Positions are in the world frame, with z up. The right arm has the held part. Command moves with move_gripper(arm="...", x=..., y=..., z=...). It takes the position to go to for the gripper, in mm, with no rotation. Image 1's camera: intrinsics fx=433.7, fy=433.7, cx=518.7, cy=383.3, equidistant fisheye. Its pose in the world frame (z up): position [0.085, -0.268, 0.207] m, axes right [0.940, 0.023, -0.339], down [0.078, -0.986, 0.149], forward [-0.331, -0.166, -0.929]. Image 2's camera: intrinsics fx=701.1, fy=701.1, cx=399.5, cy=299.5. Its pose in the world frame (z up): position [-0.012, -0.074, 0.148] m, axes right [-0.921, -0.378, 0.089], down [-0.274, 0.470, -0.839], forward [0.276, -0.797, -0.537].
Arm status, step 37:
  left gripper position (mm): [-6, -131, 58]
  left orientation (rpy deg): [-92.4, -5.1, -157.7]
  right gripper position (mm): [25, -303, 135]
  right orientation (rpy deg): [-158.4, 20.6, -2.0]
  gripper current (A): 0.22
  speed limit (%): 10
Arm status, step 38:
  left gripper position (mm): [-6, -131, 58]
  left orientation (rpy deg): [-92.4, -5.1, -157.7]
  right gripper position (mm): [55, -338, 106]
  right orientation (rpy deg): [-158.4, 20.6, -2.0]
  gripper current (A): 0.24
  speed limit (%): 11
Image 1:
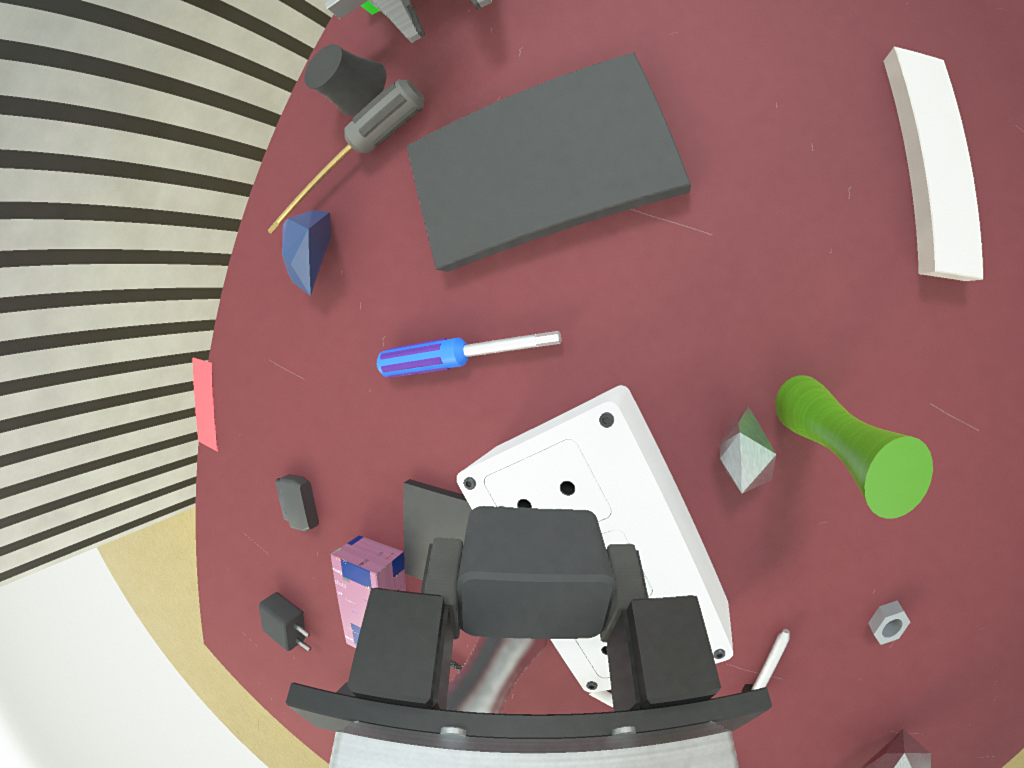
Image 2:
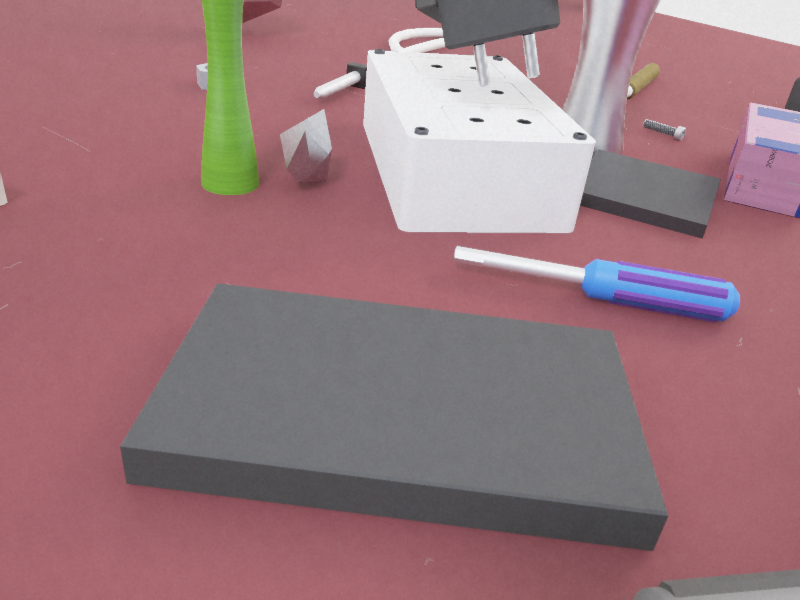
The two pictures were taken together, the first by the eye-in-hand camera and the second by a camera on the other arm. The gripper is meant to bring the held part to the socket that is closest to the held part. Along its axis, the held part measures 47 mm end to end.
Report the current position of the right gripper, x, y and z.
[55, -338, 106]
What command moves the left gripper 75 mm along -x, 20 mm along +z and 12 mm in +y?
move_gripper(arm="left", x=-81, y=-119, z=78)
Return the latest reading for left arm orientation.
[-92.4, -5.1, -157.7]
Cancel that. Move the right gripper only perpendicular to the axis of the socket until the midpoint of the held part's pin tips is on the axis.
move_gripper(arm="right", x=56, y=-339, z=106)
